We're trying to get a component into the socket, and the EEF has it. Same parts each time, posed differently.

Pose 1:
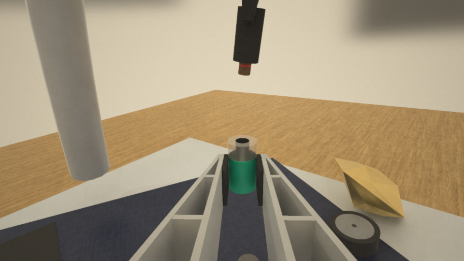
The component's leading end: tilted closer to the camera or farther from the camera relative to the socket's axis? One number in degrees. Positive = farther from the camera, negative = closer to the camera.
3
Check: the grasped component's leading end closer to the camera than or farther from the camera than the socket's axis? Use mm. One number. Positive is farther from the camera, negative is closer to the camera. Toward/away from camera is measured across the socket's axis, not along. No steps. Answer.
17.4
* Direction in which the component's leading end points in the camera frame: [-0.10, 0.90, 0.41]
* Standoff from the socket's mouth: 26.7 mm

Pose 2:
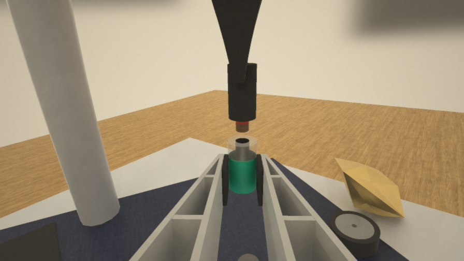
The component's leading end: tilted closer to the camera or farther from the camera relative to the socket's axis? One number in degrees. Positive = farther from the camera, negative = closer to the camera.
0
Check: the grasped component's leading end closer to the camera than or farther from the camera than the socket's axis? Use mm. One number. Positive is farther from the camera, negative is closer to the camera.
0.0
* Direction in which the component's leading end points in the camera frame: [0.02, 0.93, 0.36]
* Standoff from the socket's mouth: 4.9 mm

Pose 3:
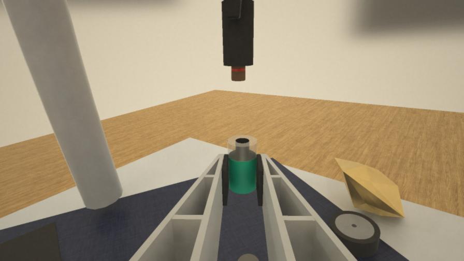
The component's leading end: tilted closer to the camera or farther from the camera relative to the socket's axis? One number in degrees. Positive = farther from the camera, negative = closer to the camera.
0
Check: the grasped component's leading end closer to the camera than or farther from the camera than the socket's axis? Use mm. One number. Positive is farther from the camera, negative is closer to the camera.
-0.3
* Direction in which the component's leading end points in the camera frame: [0.02, 0.93, 0.36]
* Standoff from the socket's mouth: 26.7 mm

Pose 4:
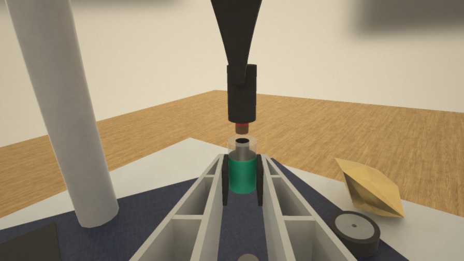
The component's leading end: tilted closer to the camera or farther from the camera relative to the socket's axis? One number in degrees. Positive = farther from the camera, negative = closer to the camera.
0
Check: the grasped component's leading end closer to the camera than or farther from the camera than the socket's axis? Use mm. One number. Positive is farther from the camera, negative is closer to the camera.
-1.5
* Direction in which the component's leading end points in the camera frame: [0.02, 0.94, 0.35]
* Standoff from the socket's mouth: 4.6 mm

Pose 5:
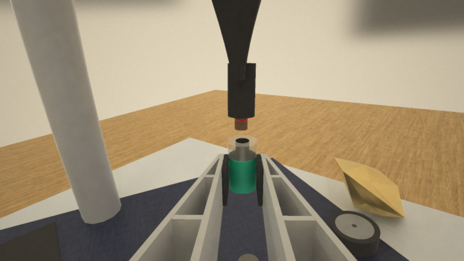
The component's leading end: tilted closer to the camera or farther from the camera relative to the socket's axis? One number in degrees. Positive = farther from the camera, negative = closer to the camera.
-6
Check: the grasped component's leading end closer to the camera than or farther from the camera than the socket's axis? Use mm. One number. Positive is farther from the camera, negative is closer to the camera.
1.5
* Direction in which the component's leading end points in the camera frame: [0.00, 0.97, 0.25]
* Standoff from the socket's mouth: 4.9 mm

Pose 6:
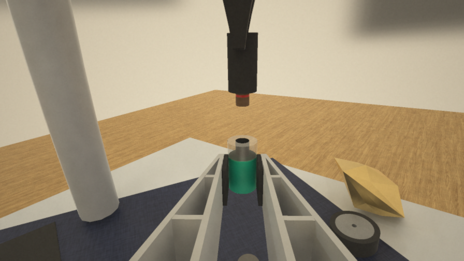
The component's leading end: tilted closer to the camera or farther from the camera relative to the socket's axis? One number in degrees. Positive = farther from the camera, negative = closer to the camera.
0
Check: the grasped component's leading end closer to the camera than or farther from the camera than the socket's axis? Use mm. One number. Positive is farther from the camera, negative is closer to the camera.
0.0
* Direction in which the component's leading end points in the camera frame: [0.01, 0.93, 0.36]
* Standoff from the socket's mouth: 16.3 mm

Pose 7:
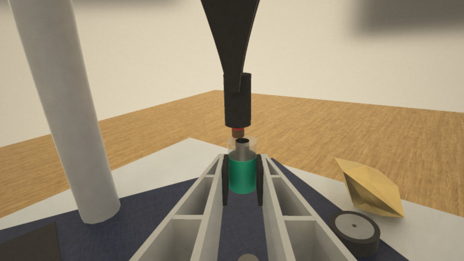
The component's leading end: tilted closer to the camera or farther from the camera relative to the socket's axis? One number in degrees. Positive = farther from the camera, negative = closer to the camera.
0
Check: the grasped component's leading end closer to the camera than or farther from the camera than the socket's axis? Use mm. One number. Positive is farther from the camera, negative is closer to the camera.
4.3
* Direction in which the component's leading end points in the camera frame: [0.02, 0.93, 0.36]
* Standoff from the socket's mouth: 0.4 mm

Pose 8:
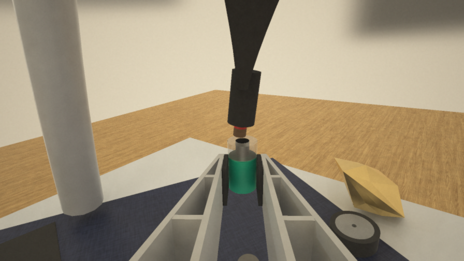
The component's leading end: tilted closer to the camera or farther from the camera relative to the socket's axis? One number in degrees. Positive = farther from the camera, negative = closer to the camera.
0
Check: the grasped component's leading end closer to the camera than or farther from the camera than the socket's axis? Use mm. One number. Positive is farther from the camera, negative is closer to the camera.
0.1
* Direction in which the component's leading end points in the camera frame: [-0.09, 0.93, 0.36]
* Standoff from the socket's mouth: 2.5 mm
